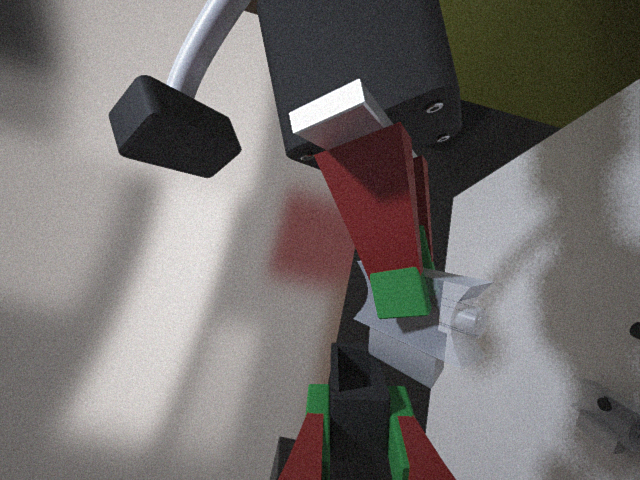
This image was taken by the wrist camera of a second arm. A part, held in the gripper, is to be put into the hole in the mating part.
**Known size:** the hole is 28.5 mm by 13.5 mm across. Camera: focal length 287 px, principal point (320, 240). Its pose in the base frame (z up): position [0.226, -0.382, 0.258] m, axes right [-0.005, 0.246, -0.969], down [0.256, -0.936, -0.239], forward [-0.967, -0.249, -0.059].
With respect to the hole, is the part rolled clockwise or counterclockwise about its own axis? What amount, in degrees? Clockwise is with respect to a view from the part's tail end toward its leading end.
counterclockwise, 39°
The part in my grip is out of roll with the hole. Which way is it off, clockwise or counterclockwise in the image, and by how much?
Counterclockwise, by 39°.
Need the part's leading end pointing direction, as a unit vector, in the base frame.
[0.17, -0.97, -0.19]
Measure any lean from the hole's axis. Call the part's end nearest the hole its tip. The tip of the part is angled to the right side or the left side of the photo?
It is angled to the left side.
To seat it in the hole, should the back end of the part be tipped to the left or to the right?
left
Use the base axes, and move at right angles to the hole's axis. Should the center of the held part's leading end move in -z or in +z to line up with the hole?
+z
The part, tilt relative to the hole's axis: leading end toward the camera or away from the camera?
toward
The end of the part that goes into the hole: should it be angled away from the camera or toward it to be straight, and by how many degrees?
Away from the camera, 5°
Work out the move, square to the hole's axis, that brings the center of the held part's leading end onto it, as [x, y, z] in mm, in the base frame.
[-0.7, -4.8, 18.5]
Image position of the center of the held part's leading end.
(408, 364)
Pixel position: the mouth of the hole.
(356, 366)
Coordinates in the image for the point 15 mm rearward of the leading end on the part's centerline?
(411, 325)
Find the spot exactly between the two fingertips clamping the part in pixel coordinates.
(412, 303)
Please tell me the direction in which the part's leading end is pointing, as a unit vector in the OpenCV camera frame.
[-0.06, 0.99, 0.09]
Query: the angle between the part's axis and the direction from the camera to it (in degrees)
64°
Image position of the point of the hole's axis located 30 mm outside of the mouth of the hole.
(358, 289)
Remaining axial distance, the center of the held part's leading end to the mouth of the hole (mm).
1.0 mm
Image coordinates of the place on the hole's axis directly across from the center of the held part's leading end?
(356, 363)
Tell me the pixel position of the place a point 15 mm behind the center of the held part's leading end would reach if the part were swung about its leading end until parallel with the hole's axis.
(410, 326)
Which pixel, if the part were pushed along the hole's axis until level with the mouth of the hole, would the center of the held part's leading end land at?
(408, 367)
